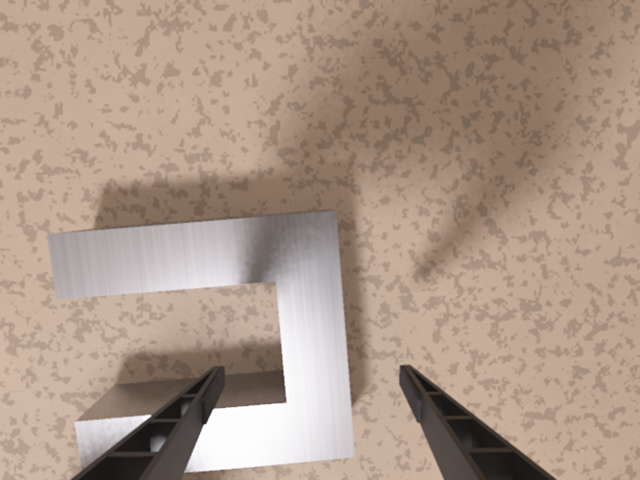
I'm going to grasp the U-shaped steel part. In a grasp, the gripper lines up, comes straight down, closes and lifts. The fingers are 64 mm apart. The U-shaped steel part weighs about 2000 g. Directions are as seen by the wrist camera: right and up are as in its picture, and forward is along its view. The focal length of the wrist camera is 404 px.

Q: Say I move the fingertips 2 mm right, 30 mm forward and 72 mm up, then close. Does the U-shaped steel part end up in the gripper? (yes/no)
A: no

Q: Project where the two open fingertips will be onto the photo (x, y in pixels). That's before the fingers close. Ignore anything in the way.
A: [246, 189] and [390, 189]
